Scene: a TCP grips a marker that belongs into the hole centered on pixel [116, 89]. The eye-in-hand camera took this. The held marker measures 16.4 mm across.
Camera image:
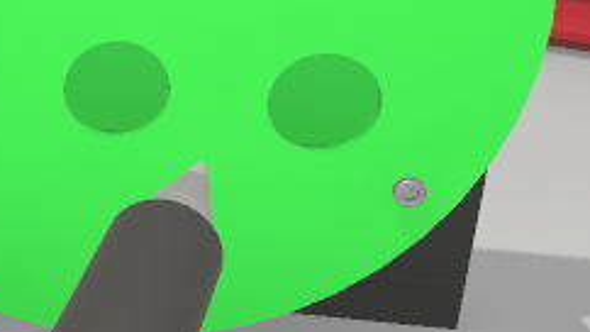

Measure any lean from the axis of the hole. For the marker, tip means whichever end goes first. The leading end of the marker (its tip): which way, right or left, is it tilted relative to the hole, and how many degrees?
Right, 14°
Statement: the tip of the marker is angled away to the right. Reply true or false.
true
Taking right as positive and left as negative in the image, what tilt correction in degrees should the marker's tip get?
-14°
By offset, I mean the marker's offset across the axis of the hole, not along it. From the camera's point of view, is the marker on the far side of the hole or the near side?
The far side
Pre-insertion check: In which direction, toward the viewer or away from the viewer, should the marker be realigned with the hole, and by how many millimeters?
Toward the viewer, 12.9 mm
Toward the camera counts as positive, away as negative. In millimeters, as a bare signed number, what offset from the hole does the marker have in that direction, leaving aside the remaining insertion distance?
-12.9
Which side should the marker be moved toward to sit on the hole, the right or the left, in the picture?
left
